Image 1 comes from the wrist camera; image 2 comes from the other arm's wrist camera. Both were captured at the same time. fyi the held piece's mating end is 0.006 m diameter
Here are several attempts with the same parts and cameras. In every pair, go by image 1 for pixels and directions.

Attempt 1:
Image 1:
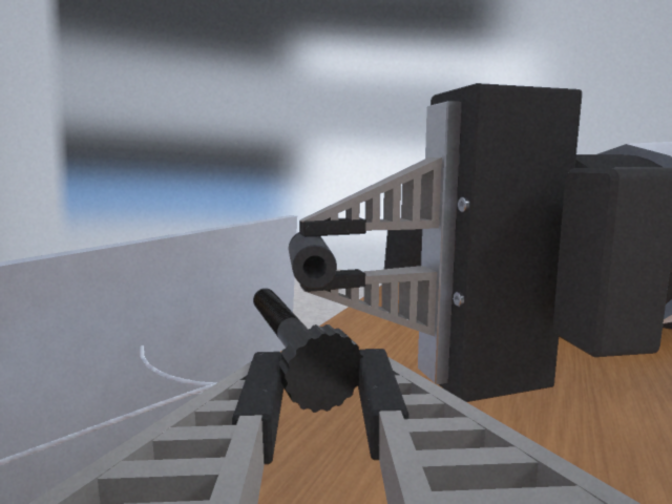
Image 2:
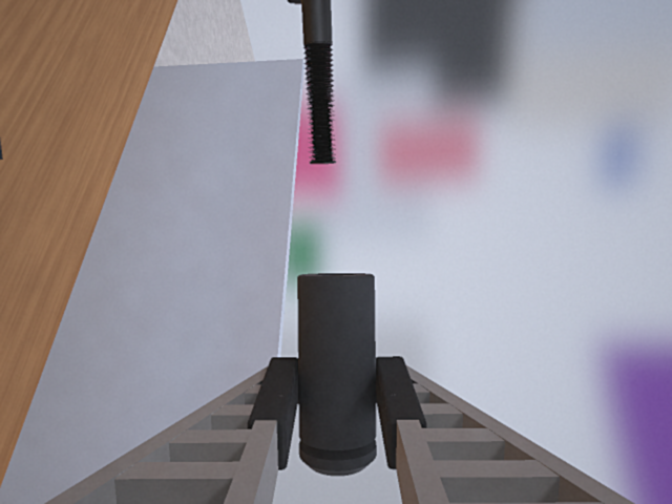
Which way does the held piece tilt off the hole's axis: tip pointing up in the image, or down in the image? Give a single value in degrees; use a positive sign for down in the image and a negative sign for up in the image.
-1
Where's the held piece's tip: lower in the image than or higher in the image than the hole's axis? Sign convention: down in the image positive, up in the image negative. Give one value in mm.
2.6
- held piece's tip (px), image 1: x=264, y=298
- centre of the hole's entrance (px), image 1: x=314, y=267
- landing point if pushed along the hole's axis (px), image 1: x=265, y=277

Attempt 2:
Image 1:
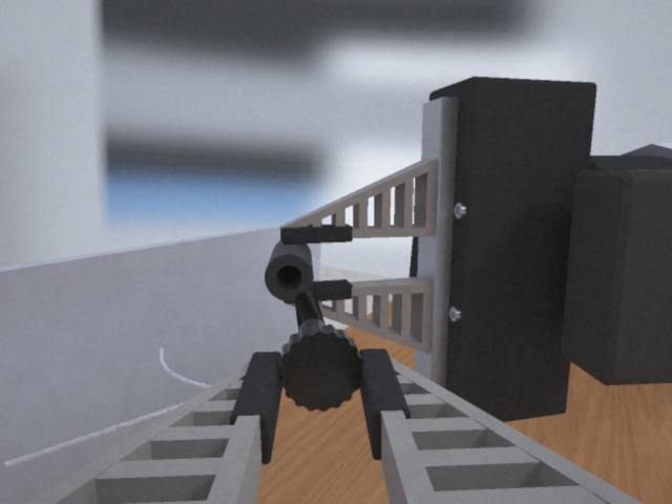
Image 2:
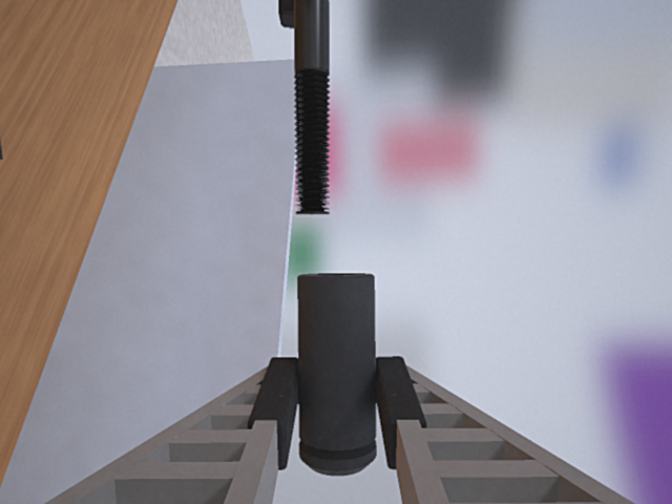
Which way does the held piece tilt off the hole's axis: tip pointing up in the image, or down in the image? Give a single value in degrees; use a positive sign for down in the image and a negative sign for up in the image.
0
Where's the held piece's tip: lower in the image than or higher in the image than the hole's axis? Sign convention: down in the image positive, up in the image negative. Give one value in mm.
3.8
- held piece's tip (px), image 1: x=306, y=301
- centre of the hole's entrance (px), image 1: x=289, y=278
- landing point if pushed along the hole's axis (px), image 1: x=305, y=290

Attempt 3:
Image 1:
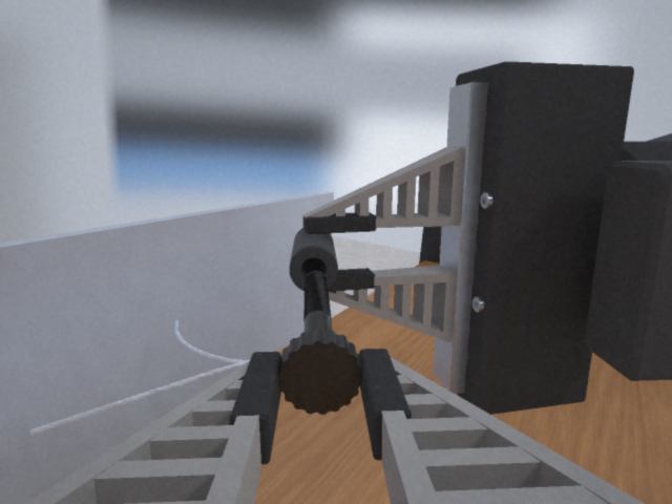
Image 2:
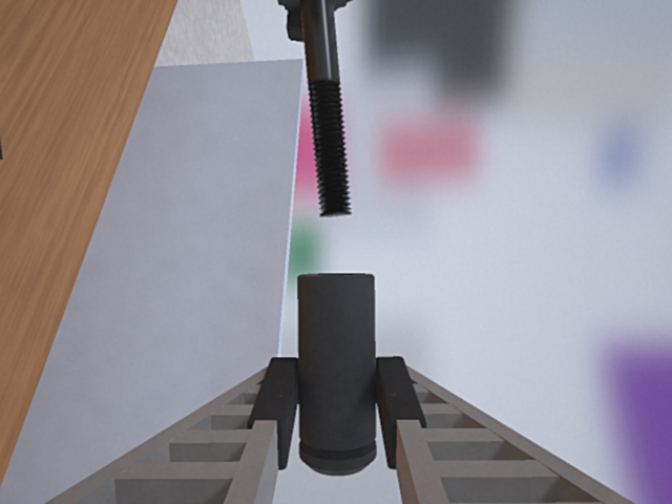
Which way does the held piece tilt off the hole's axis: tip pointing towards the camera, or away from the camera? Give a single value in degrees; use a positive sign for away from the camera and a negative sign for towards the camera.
-5
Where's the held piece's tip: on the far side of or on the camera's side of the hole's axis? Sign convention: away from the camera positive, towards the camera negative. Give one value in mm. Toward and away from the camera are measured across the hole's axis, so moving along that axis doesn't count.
-0.1
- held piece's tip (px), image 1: x=315, y=281
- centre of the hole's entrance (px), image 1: x=313, y=270
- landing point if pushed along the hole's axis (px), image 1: x=315, y=269

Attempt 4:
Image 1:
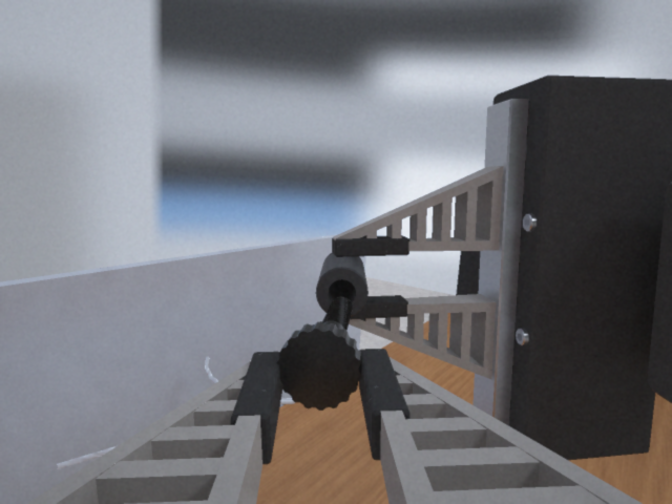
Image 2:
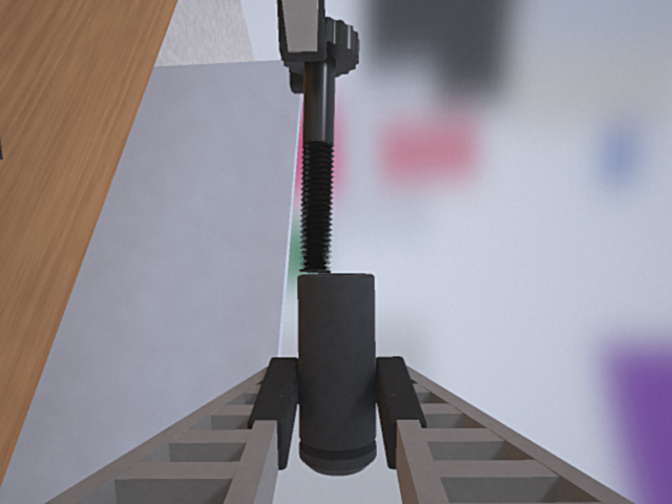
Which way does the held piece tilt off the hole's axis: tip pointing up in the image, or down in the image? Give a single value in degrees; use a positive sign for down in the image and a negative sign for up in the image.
2
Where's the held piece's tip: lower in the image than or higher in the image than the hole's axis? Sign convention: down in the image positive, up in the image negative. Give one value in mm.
3.7
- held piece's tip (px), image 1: x=341, y=307
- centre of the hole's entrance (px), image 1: x=342, y=293
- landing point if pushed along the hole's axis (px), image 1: x=341, y=307
